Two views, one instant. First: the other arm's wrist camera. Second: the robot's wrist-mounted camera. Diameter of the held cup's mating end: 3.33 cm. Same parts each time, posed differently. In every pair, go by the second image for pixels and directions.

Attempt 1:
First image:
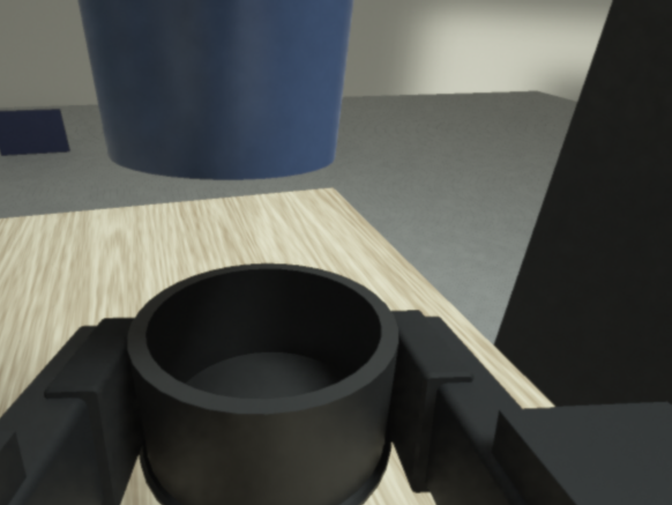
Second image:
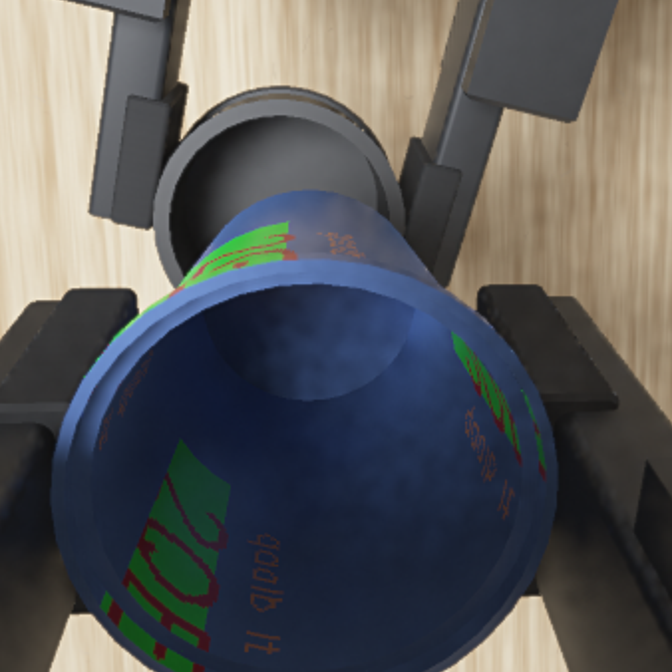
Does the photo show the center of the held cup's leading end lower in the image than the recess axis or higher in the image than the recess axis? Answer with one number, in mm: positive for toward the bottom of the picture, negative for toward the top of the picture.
5.4
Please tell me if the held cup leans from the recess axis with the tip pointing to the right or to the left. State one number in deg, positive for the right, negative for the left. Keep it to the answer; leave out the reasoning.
1

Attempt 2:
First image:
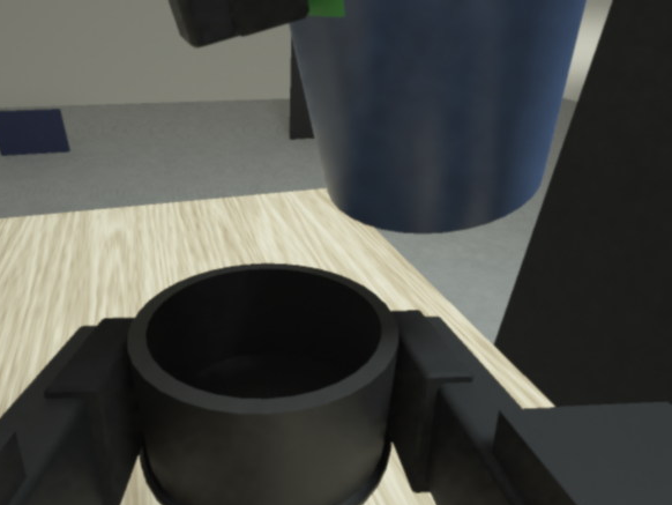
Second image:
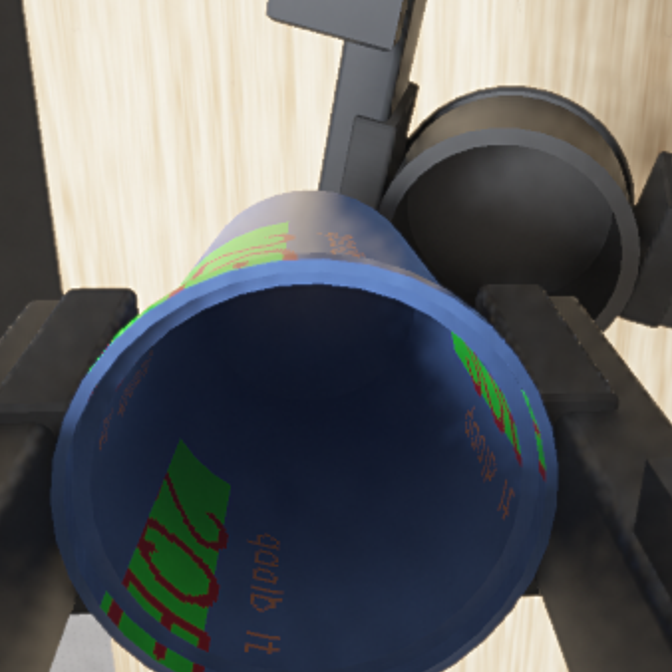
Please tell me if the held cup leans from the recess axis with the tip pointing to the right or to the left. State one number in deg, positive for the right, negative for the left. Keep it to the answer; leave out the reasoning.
-12

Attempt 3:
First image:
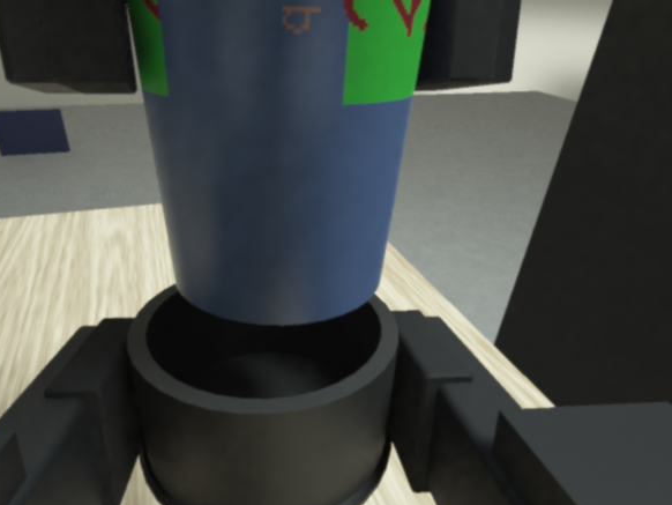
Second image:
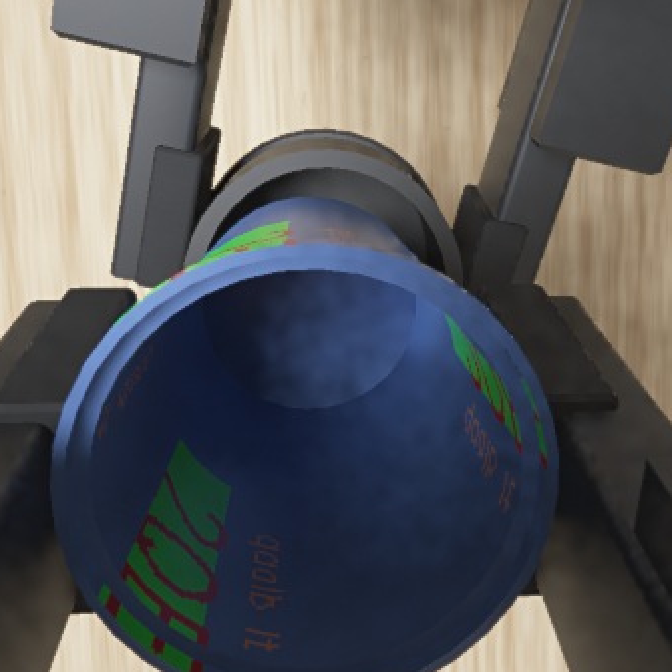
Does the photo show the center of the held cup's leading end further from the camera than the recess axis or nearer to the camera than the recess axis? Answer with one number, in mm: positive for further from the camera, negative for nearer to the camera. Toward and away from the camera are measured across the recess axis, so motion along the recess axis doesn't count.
-0.2
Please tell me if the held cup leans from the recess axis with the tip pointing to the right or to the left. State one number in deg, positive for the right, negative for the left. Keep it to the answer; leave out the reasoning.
0

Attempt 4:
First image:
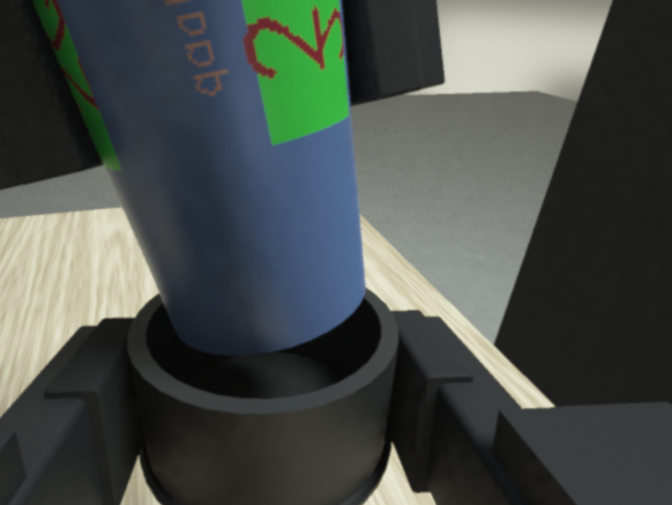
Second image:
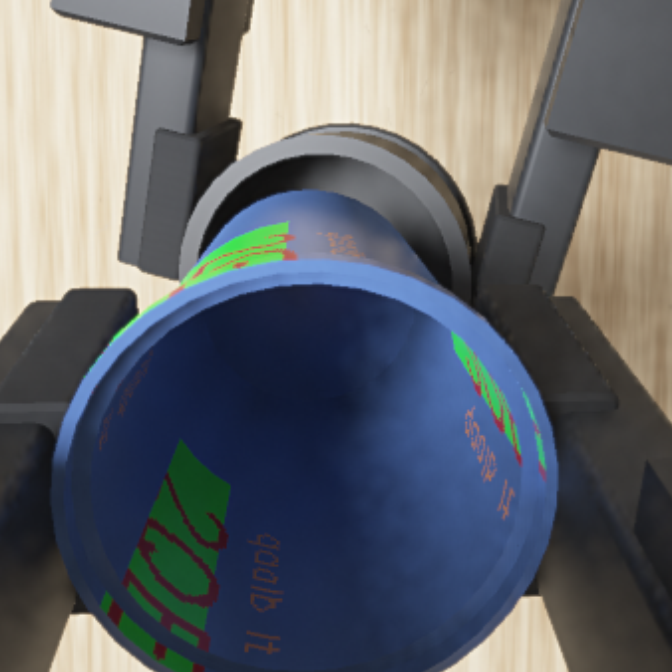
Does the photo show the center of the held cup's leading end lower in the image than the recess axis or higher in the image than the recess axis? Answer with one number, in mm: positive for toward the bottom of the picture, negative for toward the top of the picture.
1.7
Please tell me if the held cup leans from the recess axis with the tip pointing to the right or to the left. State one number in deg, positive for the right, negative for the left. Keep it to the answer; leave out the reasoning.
-11

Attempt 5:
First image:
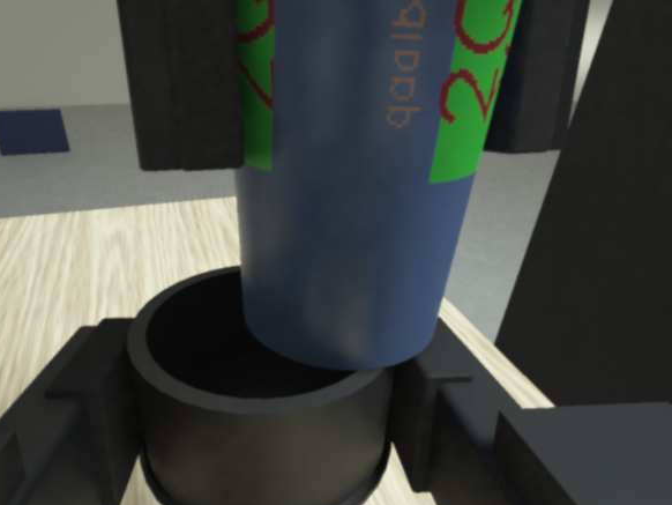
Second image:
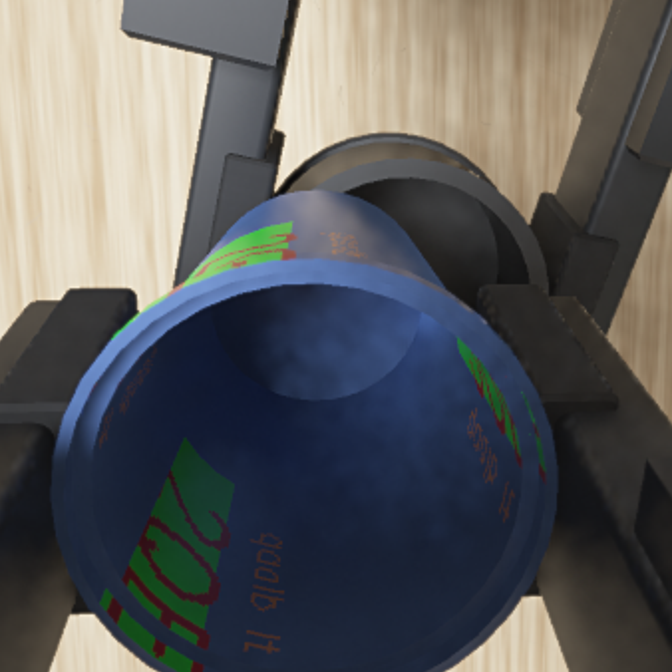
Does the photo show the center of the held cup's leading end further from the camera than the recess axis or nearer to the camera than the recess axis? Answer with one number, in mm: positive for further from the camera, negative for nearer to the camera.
-4.0
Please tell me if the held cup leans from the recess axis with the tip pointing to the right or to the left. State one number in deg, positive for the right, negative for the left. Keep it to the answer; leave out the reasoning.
1

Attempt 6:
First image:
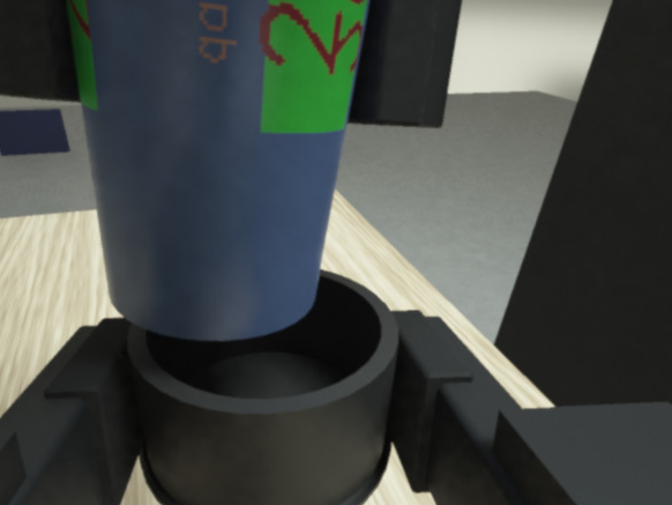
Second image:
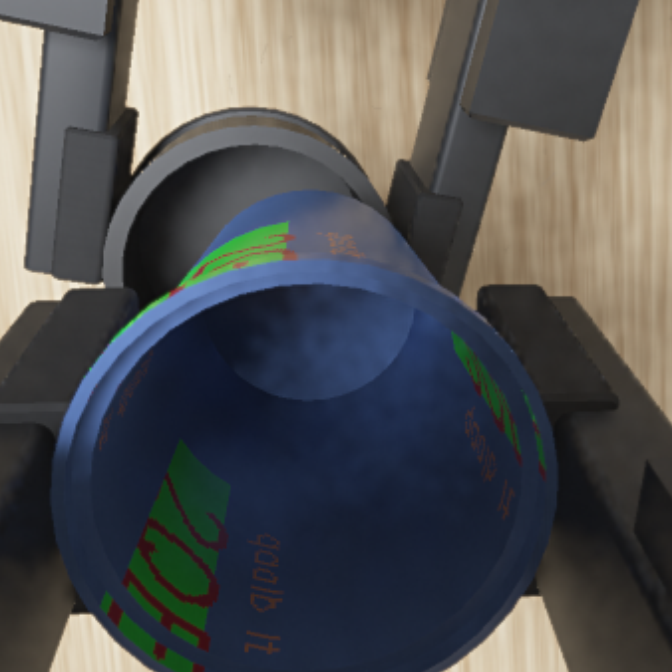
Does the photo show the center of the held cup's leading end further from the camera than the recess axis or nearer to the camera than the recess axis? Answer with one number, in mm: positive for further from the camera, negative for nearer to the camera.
4.0
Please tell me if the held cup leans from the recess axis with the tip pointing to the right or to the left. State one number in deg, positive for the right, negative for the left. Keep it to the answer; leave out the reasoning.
5
